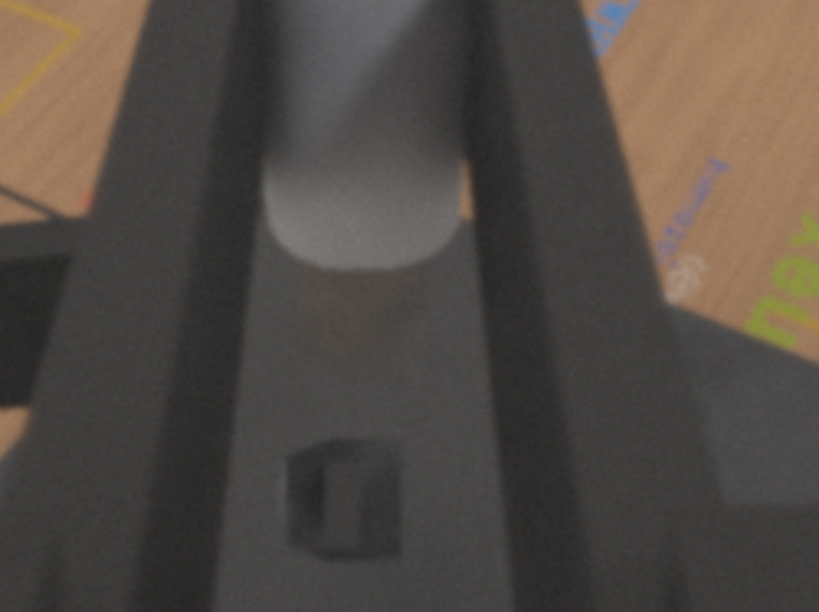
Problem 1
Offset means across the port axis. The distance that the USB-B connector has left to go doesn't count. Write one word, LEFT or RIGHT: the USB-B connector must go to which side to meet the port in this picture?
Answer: LEFT
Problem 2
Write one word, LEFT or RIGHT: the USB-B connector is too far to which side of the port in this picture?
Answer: RIGHT
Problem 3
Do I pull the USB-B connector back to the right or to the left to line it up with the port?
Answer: left
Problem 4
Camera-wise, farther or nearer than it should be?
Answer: Farther
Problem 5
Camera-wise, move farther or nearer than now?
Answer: Nearer
